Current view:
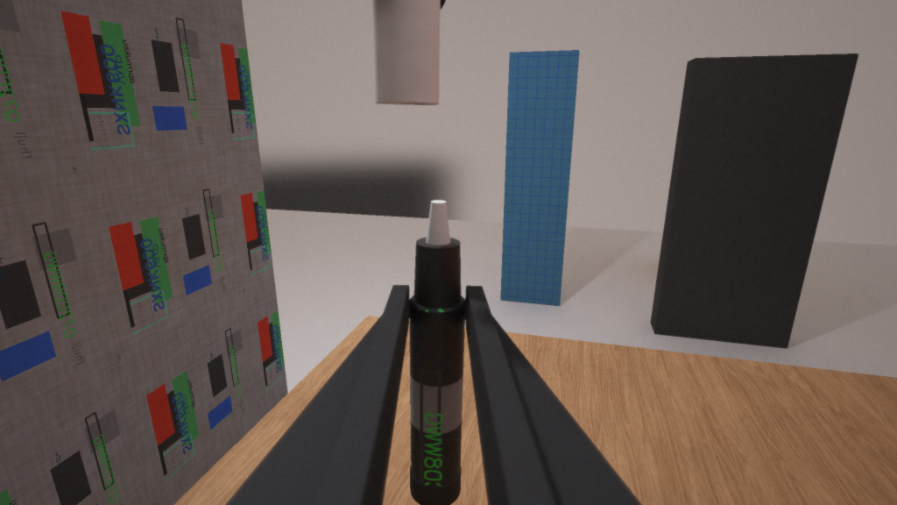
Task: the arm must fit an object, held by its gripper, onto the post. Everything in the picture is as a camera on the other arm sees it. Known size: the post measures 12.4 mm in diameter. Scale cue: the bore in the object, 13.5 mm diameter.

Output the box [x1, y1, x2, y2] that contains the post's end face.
[431, 200, 446, 202]

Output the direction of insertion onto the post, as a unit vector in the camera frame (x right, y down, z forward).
[-0.02, 0.96, 0.29]

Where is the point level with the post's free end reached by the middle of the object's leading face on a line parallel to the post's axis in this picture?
[408, 196]

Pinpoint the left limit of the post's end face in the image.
[431, 201]

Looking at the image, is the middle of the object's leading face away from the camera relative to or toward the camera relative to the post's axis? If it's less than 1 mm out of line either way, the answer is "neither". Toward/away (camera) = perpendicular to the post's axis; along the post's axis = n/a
Away

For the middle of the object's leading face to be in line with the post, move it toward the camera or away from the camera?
Toward

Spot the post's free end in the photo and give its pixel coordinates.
[438, 201]

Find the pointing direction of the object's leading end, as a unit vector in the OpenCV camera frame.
[-0.02, 0.96, 0.29]

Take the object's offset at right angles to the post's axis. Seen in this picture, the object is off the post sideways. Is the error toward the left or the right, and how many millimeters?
Toward the left, 7.7 mm

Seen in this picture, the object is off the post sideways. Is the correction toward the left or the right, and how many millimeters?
Toward the right, 7.7 mm

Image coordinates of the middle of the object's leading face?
[407, 104]
